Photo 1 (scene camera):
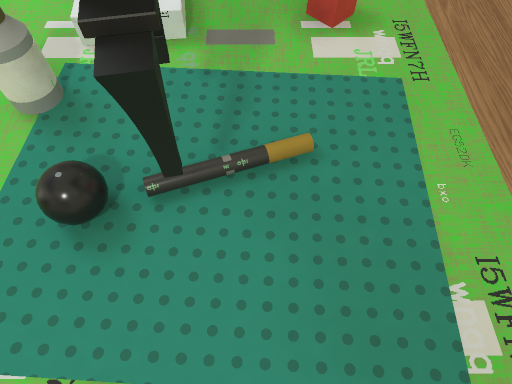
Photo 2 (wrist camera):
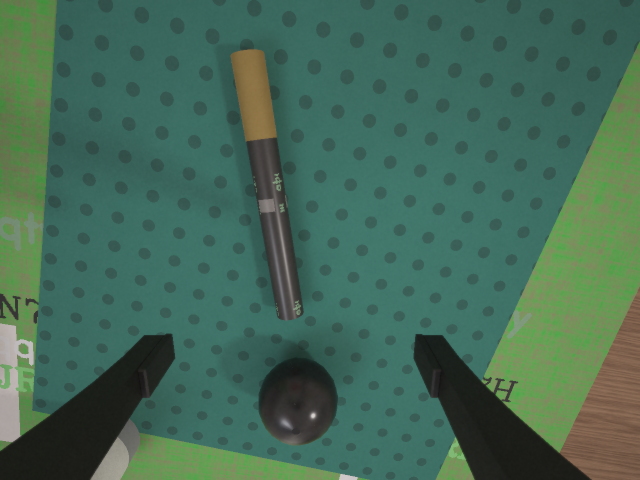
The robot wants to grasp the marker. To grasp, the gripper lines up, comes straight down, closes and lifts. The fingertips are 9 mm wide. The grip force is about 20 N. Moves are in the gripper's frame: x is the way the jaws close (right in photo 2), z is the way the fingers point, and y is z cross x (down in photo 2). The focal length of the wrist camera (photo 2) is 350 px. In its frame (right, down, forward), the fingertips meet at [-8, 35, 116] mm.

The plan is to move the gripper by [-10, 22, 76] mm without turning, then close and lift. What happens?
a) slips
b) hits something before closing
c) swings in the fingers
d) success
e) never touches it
e
